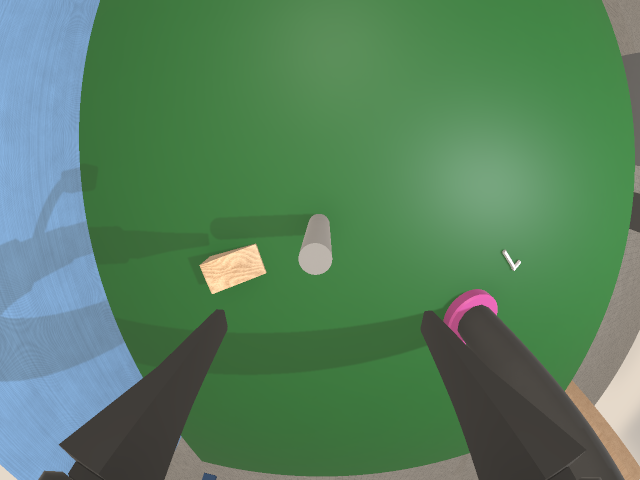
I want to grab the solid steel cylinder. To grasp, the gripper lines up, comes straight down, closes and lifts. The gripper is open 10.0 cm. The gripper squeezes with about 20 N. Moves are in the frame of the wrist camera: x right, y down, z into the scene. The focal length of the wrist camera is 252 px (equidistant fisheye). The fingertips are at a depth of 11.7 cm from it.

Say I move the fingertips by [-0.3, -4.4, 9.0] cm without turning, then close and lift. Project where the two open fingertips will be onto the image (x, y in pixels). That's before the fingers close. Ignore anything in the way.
[259, 235] and [378, 235]

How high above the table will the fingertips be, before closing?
8.7 cm

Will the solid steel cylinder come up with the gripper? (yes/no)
yes

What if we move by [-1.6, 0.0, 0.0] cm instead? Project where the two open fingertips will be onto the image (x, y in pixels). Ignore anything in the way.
[199, 316] and [393, 322]

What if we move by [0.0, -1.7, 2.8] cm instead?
[240, 279] and [406, 280]
